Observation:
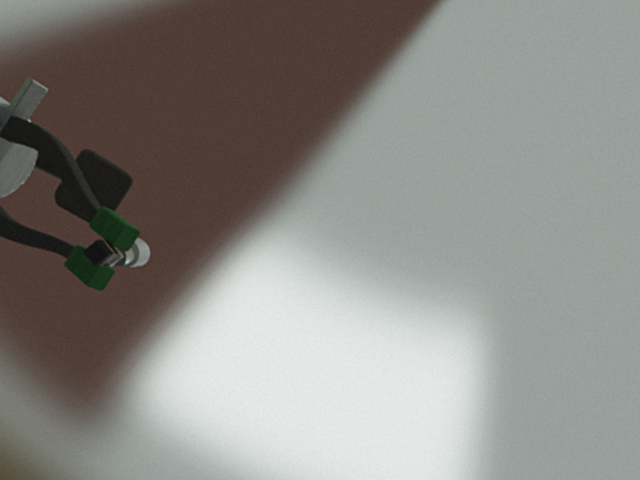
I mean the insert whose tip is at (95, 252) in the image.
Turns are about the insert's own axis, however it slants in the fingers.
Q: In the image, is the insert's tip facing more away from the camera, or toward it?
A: Toward
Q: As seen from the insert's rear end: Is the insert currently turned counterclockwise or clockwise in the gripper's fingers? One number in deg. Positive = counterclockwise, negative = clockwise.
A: +18
